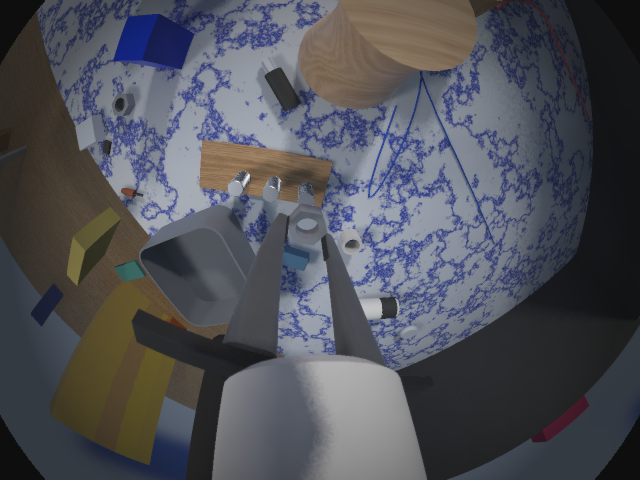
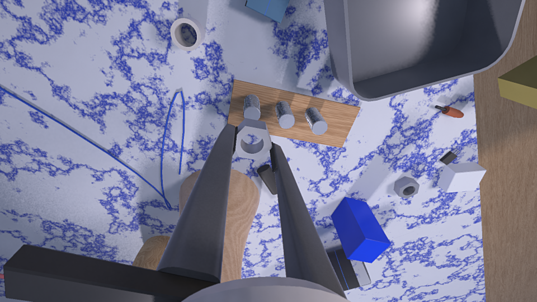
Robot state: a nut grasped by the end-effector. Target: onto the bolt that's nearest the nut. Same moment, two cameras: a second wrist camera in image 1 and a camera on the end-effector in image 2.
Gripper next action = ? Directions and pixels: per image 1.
It's lined up and straight, so slide it straight on.
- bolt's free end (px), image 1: (306, 201)
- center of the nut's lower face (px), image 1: (307, 220)
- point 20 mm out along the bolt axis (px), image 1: (306, 209)
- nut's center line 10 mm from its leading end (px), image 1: (307, 226)
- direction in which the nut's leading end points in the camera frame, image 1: [-0.07, -0.53, 0.85]
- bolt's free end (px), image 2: (251, 114)
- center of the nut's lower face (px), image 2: (252, 134)
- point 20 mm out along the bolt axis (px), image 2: (251, 124)
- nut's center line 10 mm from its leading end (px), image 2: (252, 141)
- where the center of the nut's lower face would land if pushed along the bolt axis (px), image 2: (251, 114)
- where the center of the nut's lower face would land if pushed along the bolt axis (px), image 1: (306, 201)
